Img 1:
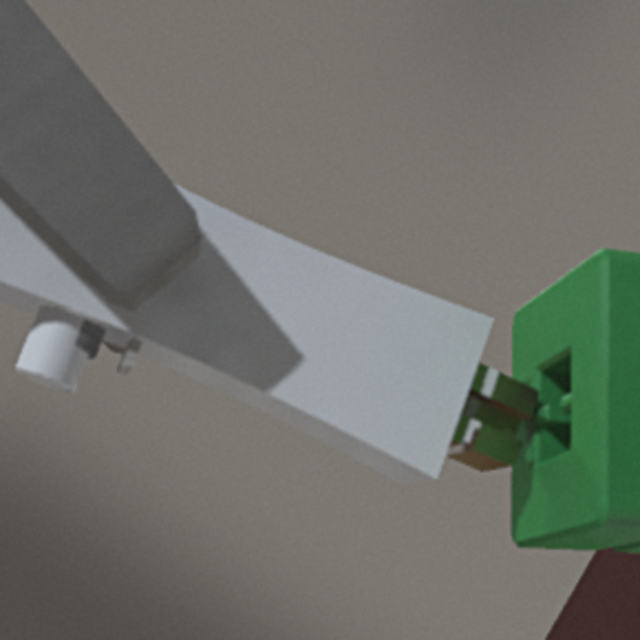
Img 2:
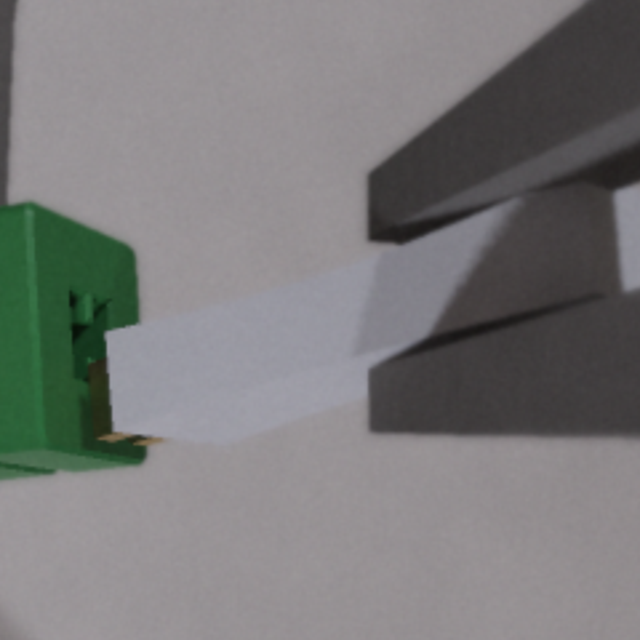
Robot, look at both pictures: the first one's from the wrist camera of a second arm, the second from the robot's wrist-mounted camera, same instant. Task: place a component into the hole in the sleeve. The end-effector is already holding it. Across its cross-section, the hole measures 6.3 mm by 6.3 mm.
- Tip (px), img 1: x=512, y=433
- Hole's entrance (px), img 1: x=552, y=408
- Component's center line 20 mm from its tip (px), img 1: x=238, y=309
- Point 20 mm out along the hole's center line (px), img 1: x=245, y=384
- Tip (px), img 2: x=117, y=405
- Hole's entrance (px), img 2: x=93, y=339
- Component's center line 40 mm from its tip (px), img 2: x=610, y=257
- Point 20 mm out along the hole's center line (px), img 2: x=357, y=302
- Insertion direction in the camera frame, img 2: [-0.92, 0.08, 0.39]
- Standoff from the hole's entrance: 1 mm
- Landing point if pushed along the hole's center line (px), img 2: x=103, y=407
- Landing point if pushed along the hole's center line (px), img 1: x=527, y=434
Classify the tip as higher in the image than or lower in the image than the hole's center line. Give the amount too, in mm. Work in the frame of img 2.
Lower, 5 mm
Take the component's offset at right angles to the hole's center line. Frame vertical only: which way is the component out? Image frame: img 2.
Toward the bottom
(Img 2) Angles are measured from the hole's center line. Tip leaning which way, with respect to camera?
Away from the camera.
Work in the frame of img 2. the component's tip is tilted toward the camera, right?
no
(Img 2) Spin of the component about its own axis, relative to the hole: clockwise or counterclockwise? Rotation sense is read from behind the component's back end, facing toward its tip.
Clockwise
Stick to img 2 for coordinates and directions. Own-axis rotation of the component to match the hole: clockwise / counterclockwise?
Counterclockwise
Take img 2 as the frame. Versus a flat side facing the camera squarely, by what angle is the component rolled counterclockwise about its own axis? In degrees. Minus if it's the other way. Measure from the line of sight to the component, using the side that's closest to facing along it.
-18
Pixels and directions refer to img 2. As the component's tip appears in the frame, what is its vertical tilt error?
Tip tilted down
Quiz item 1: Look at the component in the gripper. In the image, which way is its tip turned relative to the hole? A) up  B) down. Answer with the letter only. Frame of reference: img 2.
B
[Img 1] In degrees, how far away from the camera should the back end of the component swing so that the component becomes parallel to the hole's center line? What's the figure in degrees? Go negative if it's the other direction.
1
